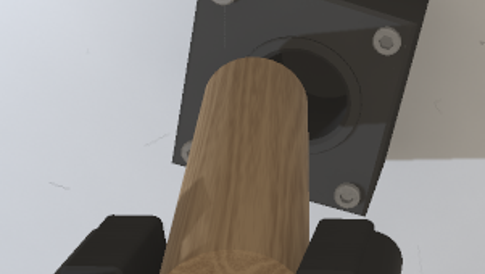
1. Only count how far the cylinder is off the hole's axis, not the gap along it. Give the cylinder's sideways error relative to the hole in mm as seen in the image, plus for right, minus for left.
-6 mm
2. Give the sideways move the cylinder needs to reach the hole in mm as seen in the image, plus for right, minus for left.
+6 mm
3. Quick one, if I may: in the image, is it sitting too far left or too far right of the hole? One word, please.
left
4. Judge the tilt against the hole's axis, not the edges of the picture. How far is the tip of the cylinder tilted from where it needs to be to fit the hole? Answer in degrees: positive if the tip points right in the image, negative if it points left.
-12.8°
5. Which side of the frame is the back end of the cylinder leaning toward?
Right
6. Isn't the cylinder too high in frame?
Yes
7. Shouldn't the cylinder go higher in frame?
No
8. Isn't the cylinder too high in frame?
Yes
